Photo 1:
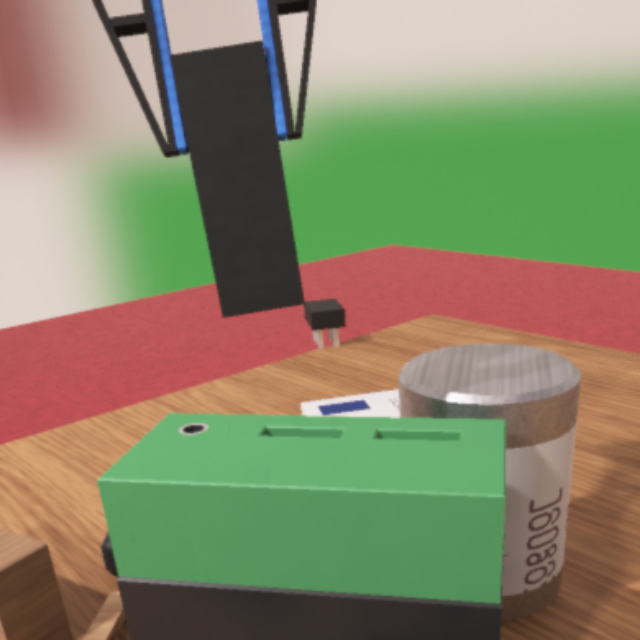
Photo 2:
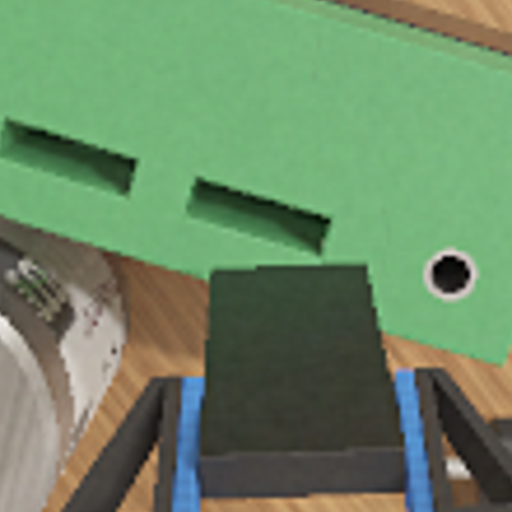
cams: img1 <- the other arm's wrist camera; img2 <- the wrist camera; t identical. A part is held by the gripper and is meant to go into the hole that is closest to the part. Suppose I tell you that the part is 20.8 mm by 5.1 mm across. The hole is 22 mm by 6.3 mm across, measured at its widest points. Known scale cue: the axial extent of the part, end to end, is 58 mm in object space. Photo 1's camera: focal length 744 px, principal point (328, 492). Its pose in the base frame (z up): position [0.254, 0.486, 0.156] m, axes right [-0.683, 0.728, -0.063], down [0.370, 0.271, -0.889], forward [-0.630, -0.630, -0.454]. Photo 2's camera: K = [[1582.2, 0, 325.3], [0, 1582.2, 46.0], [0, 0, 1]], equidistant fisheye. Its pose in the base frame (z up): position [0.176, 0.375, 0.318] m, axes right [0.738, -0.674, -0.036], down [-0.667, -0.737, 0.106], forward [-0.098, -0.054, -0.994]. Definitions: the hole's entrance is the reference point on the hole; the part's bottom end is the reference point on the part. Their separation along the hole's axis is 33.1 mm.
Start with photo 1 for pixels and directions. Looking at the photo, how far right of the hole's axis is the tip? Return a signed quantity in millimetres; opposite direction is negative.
-6.9
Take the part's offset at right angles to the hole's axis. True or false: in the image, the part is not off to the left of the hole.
False
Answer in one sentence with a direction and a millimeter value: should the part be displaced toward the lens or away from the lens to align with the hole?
It should be displaced 1.7 mm toward the lens.
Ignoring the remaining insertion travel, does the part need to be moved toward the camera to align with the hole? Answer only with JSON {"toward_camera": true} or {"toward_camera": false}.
{"toward_camera": true}
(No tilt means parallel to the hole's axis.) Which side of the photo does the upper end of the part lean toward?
The left.
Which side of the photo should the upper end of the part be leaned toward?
The right.
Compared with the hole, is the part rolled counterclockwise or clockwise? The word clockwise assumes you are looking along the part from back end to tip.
counterclockwise
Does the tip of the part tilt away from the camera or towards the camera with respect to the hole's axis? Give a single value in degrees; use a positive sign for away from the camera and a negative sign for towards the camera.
-5.1
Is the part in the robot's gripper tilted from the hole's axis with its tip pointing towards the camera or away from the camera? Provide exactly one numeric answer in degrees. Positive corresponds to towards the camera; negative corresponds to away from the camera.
5.1
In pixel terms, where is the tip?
(263, 309)
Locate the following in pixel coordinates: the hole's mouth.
(301, 431)
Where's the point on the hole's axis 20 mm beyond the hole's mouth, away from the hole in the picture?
(295, 360)
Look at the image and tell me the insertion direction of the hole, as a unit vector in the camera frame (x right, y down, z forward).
[0.06, 0.89, 0.45]
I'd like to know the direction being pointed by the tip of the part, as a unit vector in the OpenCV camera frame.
[0.15, 0.91, 0.38]
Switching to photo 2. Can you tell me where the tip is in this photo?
(289, 282)
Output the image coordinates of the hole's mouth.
(256, 217)
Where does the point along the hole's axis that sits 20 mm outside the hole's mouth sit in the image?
(245, 247)
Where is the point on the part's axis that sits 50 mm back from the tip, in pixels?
(301, 442)
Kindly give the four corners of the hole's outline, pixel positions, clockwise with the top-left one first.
(194, 177), (330, 219), (319, 256), (183, 216)
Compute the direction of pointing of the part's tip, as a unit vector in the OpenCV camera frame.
[-0.05, -0.19, 0.98]
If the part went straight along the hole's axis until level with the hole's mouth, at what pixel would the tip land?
(301, 228)
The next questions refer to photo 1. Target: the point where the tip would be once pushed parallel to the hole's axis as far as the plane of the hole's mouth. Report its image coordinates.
(276, 431)
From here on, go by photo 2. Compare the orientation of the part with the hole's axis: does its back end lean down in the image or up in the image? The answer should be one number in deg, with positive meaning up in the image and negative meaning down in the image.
-5.1
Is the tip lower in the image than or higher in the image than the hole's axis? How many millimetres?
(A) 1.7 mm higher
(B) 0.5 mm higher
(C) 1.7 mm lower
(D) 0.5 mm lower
C
